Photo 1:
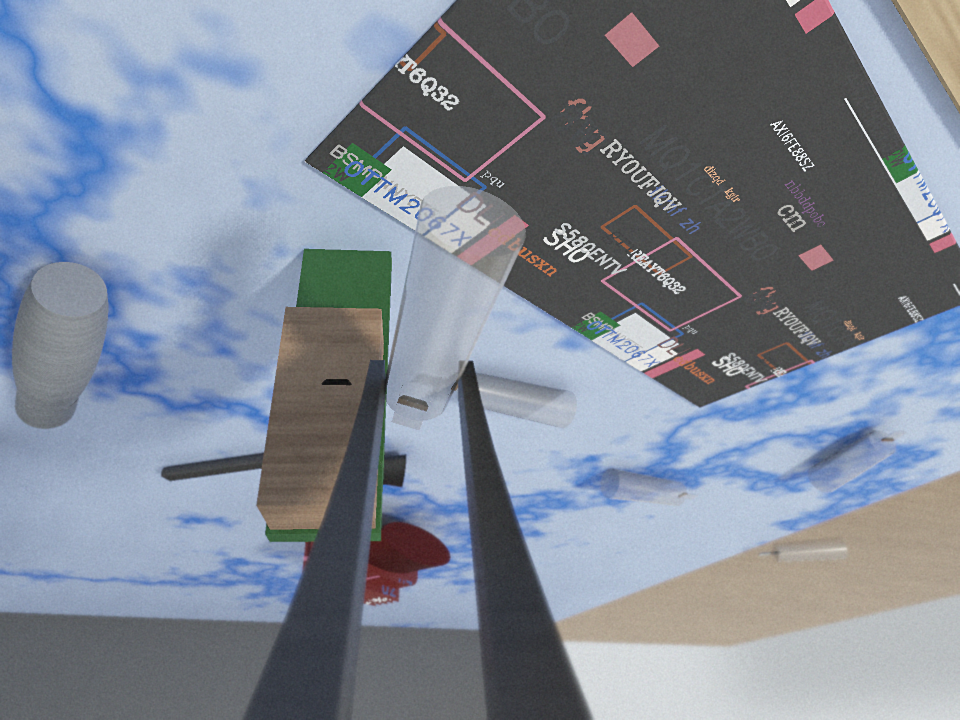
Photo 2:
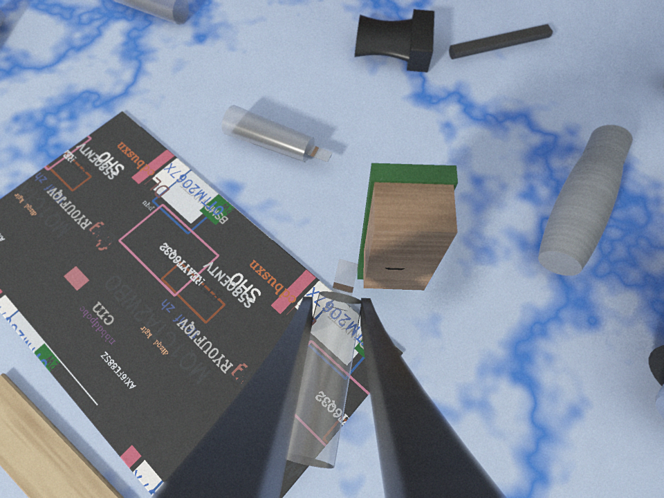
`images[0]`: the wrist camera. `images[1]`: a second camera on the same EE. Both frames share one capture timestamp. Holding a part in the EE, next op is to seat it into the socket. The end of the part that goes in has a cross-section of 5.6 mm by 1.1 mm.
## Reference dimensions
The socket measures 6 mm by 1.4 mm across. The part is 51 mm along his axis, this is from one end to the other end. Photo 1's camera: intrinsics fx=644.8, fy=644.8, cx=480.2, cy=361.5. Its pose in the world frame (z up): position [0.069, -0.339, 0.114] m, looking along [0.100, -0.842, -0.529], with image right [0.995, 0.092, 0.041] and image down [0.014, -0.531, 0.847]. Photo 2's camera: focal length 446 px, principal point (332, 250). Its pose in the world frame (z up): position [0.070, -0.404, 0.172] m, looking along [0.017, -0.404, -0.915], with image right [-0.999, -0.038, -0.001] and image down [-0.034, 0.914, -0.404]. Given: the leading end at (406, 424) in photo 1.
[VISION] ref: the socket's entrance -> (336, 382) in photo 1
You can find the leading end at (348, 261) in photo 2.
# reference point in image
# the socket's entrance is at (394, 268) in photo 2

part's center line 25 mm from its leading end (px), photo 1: (433, 343)
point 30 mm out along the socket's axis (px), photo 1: (319, 288)
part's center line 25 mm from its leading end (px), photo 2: (328, 352)
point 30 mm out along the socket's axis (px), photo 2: (396, 371)
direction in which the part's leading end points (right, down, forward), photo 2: [0.21, -0.93, 0.30]
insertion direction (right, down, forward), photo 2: [0.04, -0.91, 0.40]
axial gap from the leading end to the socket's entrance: 0.26 cm
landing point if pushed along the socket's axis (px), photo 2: (348, 252)
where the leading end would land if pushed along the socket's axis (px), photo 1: (406, 430)

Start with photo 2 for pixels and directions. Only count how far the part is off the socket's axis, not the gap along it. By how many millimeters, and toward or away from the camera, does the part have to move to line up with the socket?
11.8 mm away from the camera.

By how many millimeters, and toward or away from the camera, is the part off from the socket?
11.8 mm toward the camera.

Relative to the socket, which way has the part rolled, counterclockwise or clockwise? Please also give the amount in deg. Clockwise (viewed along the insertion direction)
13° clockwise

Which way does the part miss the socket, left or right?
left

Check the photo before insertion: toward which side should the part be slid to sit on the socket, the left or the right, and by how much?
The right, 13.2 mm

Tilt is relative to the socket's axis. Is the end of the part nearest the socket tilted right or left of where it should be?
right

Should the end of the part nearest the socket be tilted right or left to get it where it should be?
left

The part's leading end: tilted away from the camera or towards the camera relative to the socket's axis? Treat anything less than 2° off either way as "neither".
towards

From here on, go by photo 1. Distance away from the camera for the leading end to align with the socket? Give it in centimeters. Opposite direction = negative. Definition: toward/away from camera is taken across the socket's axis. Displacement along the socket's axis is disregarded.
1.26

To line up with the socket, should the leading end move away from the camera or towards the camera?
away

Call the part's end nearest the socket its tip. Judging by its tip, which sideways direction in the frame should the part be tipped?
Right

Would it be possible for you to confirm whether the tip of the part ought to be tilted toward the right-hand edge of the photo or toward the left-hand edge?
It ought to be tilted toward the right-hand edge.
